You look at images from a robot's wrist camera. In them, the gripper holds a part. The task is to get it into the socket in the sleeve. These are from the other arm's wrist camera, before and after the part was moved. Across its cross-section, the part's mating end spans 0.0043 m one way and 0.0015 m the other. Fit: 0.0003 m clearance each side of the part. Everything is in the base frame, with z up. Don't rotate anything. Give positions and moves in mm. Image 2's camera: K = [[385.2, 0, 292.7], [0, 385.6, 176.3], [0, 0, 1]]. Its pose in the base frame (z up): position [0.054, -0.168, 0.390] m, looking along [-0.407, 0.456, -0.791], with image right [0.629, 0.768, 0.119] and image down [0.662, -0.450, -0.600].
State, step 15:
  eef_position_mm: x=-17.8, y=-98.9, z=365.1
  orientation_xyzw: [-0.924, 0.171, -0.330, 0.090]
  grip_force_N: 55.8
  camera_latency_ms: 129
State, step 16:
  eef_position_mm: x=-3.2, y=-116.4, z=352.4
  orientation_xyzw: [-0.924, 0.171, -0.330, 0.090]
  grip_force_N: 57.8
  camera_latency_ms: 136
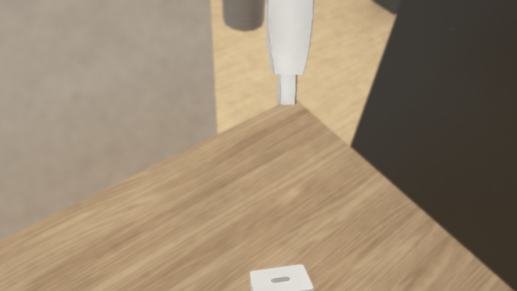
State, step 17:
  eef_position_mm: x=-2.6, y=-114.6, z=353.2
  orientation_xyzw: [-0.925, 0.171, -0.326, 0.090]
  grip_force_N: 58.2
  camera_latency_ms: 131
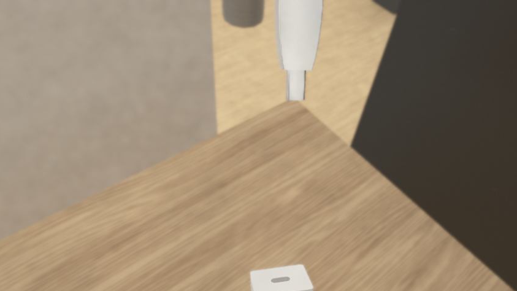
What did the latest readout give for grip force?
58.2 N
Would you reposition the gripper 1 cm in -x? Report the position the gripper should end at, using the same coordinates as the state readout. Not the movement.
x=-12.6, y=-114.6, z=353.2
